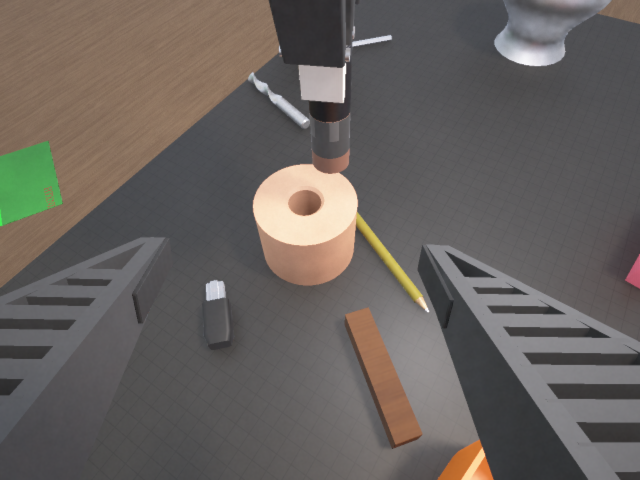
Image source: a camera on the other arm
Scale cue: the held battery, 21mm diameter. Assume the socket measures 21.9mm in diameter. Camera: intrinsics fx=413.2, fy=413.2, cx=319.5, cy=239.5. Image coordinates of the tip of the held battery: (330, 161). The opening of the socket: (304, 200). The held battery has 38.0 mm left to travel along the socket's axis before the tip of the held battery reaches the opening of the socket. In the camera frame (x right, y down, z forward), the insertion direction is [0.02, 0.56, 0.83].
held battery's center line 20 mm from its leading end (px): (330, 133)
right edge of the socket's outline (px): (321, 200)
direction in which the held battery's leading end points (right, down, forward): [0.03, 0.61, 0.79]
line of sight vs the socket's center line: 40°
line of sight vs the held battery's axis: 48°
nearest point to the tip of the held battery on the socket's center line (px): (301, 158)
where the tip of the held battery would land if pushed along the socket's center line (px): (330, 203)

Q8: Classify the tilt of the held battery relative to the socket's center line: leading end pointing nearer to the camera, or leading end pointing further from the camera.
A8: nearer

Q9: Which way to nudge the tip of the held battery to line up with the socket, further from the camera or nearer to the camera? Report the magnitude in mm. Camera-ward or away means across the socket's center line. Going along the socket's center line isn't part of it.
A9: 3 mm further

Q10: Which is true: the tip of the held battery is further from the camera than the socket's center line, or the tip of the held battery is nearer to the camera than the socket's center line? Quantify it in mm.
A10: 3 mm nearer
